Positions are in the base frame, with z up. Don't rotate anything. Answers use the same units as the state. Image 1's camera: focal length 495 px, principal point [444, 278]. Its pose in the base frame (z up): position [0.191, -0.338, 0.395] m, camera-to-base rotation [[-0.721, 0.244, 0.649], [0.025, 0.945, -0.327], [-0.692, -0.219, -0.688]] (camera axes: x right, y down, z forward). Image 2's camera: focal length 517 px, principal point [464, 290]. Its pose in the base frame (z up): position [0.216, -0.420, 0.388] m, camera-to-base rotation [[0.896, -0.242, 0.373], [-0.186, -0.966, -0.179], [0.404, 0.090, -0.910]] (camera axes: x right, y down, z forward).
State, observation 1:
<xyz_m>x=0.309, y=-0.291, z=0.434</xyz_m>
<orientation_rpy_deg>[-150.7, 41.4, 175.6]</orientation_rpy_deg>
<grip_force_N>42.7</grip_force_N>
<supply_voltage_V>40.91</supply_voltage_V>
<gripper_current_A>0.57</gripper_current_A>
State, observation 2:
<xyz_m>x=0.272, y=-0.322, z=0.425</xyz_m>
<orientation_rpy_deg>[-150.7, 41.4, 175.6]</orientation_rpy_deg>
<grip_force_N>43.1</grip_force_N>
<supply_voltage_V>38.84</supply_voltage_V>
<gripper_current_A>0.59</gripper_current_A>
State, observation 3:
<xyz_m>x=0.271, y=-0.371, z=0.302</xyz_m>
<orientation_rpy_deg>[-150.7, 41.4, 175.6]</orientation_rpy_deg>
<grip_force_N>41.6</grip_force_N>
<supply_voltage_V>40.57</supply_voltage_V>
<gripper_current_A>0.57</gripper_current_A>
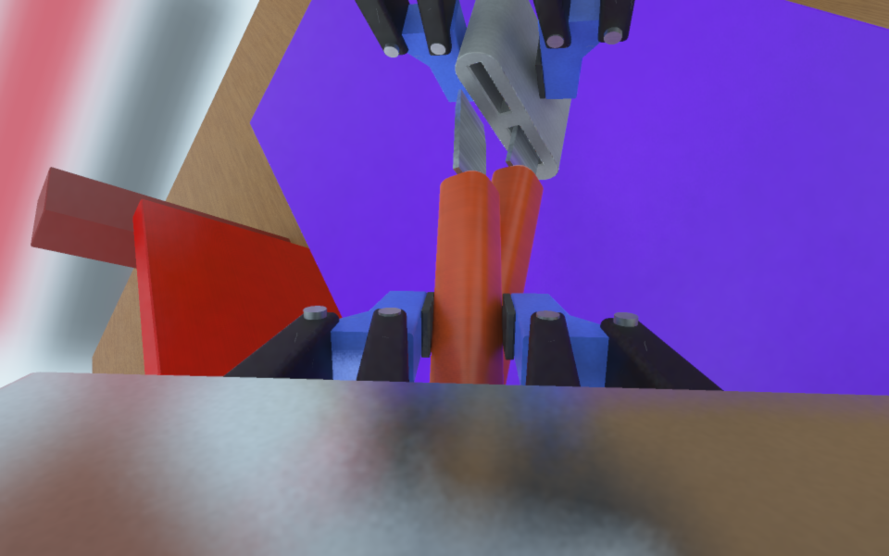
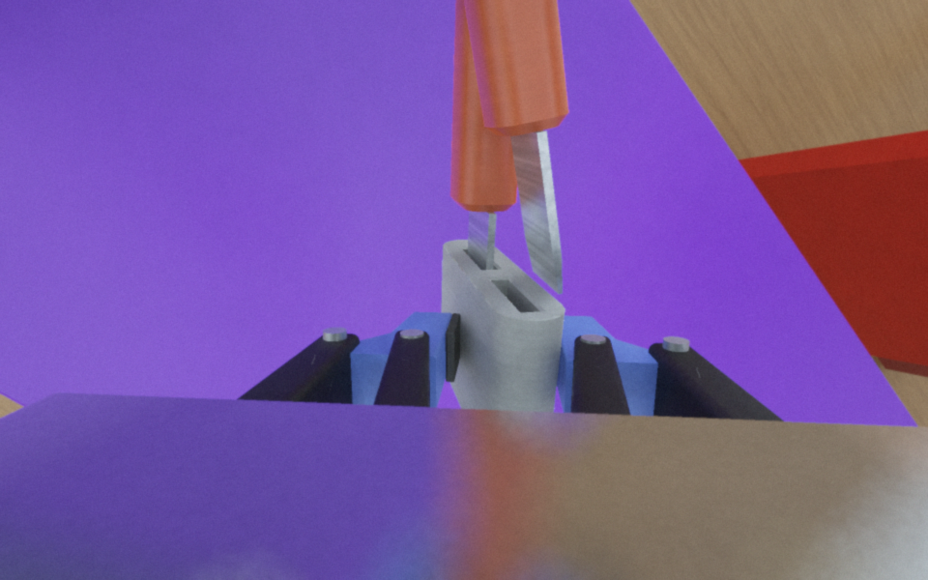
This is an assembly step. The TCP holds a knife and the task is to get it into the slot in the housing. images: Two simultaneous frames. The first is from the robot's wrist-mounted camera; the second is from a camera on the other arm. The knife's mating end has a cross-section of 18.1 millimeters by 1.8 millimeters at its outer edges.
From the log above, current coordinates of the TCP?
x=0.271, y=-0.371, z=0.302
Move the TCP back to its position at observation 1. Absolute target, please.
x=0.309, y=-0.291, z=0.434
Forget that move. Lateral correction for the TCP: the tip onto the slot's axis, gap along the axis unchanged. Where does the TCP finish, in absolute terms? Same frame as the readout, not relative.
x=0.262, y=-0.370, z=0.304
